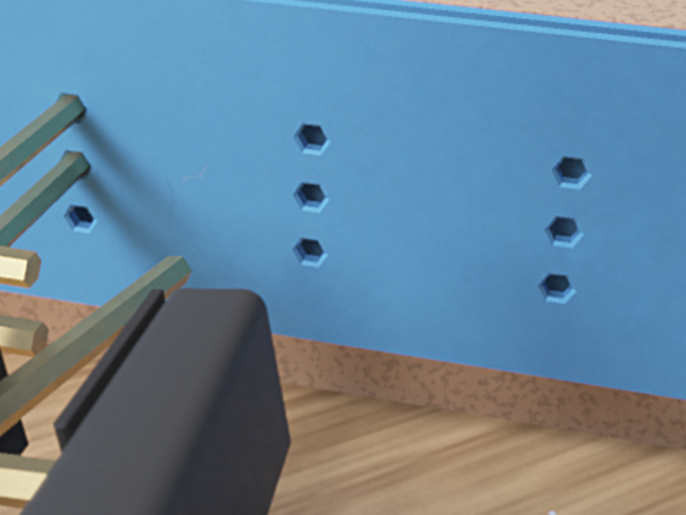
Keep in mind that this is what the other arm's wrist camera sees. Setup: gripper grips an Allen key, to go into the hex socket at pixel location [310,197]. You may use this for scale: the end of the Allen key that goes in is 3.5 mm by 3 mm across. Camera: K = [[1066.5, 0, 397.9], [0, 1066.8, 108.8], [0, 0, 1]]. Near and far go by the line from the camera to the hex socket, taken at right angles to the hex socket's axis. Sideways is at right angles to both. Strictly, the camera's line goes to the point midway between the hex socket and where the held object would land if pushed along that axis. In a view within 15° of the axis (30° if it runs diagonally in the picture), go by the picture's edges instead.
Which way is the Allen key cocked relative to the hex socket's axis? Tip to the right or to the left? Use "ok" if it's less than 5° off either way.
right

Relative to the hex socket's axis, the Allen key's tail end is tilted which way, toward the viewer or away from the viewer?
toward
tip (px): [178, 268]
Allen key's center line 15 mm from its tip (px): [100, 329]
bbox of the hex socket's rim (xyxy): [297, 184, 324, 209]
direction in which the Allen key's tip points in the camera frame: [0.30, -0.24, 0.92]

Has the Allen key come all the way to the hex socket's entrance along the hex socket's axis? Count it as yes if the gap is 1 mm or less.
no
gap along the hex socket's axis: 20.2 mm
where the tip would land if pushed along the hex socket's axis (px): [239, 183]
